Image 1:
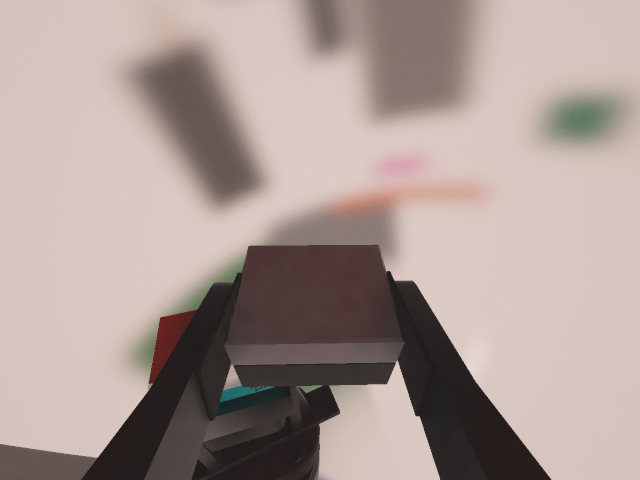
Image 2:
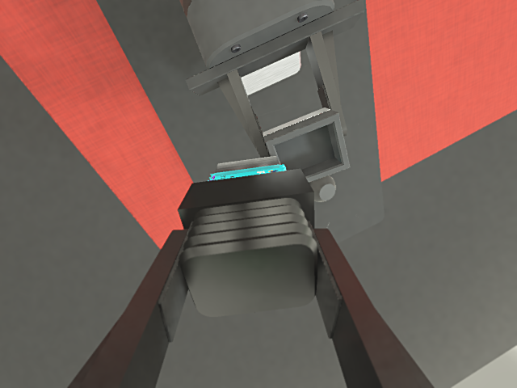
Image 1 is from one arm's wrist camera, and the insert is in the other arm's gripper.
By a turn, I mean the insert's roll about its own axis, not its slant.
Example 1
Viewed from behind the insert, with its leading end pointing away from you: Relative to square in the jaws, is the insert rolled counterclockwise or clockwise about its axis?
counterclockwise
